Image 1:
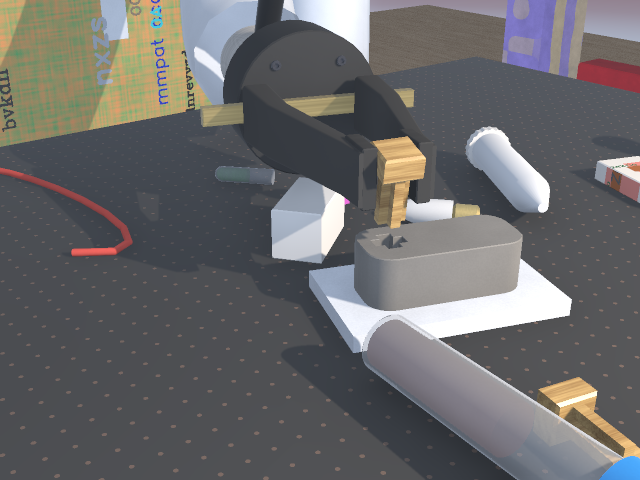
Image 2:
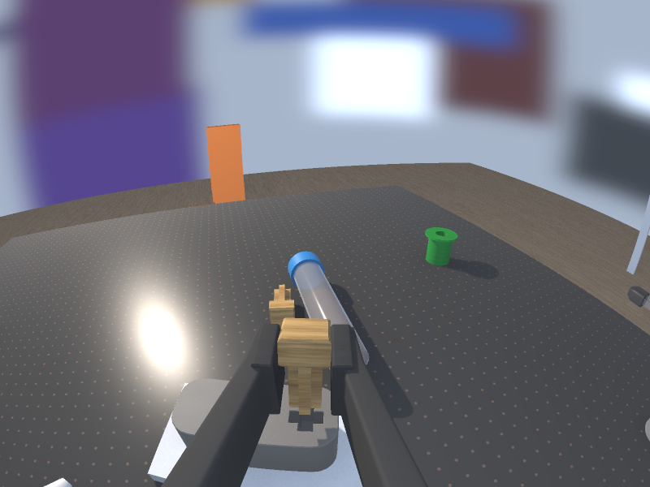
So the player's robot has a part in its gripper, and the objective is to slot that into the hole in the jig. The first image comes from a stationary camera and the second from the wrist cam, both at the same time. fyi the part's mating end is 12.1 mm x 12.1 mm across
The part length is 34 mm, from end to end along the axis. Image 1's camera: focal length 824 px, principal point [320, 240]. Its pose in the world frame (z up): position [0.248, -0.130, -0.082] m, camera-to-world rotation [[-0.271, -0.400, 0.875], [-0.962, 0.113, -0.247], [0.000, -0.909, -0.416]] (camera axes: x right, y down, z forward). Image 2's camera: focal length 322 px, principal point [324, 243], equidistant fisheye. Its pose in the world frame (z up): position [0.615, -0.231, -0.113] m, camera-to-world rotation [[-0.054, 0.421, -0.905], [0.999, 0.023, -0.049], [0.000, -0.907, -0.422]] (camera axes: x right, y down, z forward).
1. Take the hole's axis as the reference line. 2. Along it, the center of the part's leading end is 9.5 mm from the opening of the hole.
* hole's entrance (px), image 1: [389, 240]
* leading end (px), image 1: [389, 219]
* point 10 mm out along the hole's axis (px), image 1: [390, 218]
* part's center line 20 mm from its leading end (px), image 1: [394, 178]
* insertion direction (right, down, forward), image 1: [0.00, 0.91, 0.42]
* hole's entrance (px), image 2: [306, 417]
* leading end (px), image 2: [305, 404]
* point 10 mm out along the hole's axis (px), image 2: [305, 402]
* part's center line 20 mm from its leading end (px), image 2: [305, 362]
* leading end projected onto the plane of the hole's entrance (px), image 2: [306, 417]
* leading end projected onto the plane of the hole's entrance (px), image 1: [388, 240]

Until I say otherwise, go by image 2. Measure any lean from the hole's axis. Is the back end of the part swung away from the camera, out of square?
Yes

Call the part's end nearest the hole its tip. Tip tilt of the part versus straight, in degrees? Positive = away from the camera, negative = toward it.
-12°

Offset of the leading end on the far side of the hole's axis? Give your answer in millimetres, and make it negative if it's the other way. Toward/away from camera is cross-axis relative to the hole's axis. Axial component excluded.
-0.3

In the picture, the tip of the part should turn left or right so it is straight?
right

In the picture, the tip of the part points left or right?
left
